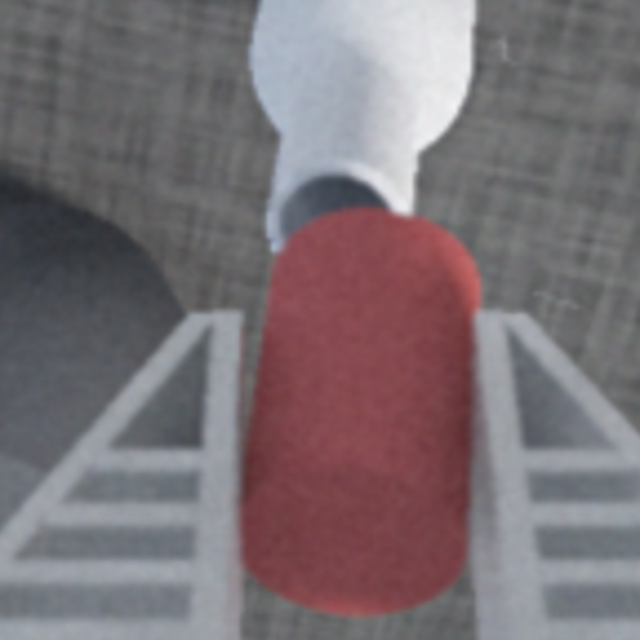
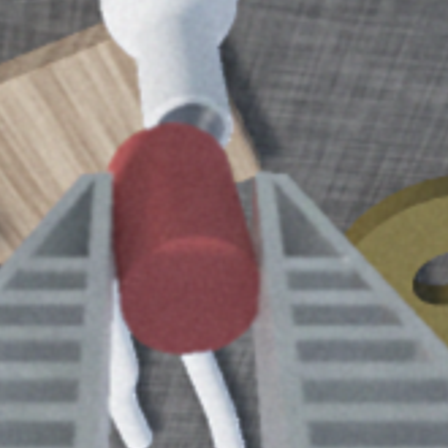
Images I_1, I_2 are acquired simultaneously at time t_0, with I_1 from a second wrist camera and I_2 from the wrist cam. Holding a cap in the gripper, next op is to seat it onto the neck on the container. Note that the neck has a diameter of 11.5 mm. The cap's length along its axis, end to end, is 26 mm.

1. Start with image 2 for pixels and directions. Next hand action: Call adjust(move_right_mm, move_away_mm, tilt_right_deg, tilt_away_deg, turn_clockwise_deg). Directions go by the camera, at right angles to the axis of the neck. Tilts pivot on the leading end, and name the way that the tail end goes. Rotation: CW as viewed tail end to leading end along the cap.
adjust(3.4, 0.4, -2, 11, 0)
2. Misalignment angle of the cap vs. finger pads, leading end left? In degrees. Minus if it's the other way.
5
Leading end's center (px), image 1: x=375, y=284
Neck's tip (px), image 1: x=338, y=225
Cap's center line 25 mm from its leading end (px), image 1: x=350, y=536
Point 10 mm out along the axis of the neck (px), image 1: x=329, y=291
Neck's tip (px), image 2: x=189, y=131
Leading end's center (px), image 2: x=168, y=176
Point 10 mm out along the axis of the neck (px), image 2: x=196, y=182
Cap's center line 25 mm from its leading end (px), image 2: x=190, y=294
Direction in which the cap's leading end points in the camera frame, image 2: [-0.09, -0.56, 0.83]
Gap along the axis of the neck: 8.7 mm
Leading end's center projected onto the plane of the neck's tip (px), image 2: x=163, y=132
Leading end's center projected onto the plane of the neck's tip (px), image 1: x=381, y=227
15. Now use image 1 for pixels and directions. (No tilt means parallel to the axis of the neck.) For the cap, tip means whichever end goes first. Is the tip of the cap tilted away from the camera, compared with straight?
No
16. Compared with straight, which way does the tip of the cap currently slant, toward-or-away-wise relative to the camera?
Toward the camera
